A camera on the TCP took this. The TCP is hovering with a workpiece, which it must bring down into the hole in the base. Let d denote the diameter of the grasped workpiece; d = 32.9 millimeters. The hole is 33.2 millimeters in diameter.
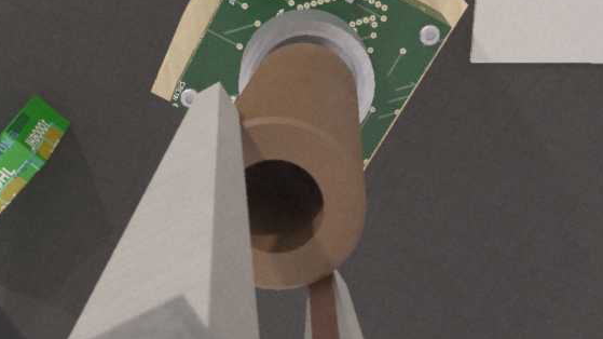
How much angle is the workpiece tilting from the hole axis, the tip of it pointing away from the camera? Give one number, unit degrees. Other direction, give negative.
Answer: 9
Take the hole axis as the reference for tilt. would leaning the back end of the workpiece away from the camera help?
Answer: yes
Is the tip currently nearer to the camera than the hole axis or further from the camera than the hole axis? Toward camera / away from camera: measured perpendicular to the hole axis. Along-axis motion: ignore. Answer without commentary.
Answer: nearer
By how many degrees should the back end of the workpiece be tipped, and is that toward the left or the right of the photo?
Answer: 4°, toward the right.
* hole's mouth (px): (306, 86)
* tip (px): (303, 97)
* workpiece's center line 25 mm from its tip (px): (298, 114)
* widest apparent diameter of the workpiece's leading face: 109 px
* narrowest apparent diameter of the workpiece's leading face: 106 px
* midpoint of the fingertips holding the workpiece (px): (275, 190)
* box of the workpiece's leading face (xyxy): [249, 43, 357, 149]
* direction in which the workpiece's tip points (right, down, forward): [0.08, -0.21, 0.97]
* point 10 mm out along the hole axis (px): (307, 97)
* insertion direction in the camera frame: [0.00, -0.36, 0.93]
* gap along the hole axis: 15.5 mm
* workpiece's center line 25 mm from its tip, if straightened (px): (305, 127)
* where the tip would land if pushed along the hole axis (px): (301, 80)
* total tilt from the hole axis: 10°
